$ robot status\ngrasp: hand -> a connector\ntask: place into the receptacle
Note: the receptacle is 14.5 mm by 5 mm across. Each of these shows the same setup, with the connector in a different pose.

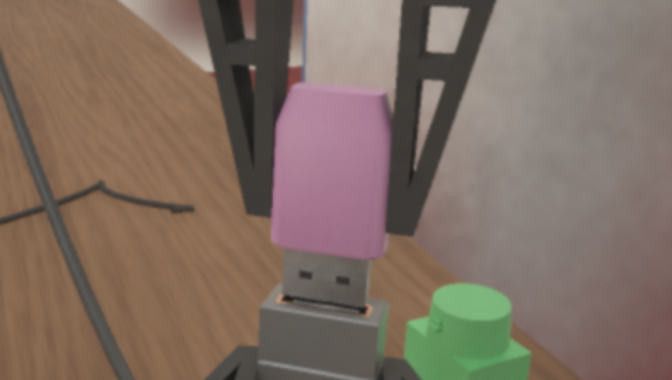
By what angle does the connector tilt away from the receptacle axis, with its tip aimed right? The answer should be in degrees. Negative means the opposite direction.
0

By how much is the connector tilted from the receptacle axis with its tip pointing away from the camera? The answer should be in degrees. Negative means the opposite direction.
0

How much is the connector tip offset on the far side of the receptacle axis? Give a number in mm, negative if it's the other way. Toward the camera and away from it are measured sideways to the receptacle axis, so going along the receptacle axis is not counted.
0.0

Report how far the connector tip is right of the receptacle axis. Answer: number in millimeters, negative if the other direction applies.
0.0
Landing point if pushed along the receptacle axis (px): (325, 302)
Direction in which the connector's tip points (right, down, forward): [-0.04, 0.96, 0.29]
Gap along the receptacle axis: 1.0 mm

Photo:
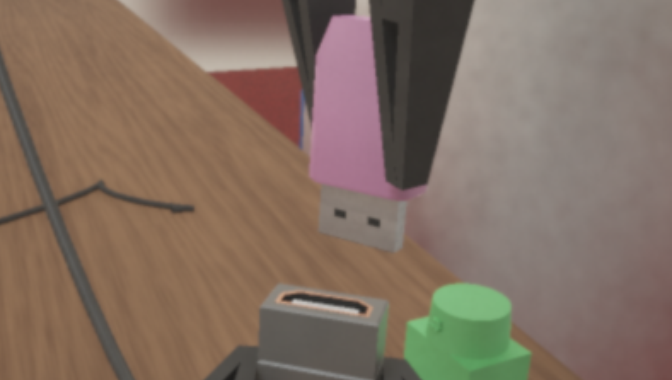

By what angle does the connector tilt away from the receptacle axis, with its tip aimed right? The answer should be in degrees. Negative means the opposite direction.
0

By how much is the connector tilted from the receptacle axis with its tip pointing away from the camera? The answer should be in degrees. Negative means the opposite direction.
-1

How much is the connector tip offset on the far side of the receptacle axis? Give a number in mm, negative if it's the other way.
-0.8

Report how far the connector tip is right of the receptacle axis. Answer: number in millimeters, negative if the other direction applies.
5.3
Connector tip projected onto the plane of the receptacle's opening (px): (357, 306)
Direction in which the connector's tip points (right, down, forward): [-0.04, 0.96, 0.29]
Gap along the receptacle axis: 11.8 mm

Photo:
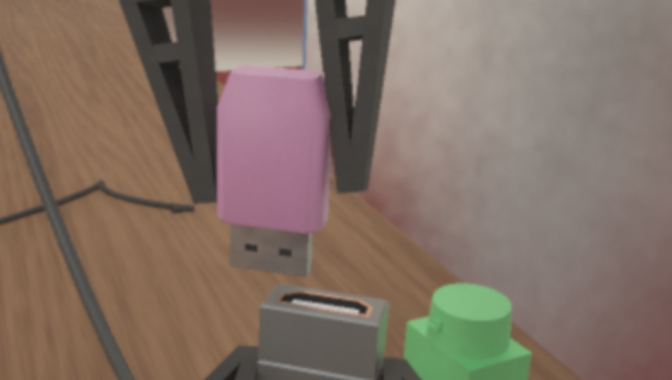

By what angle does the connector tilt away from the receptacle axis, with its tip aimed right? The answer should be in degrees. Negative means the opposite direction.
1

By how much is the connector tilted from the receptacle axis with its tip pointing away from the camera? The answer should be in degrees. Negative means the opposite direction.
4

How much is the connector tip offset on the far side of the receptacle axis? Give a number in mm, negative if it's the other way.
8.7

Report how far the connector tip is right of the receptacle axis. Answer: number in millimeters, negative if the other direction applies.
-9.6
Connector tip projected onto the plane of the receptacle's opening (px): (270, 278)
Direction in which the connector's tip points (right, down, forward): [-0.02, 0.93, 0.36]
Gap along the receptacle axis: 2.3 mm
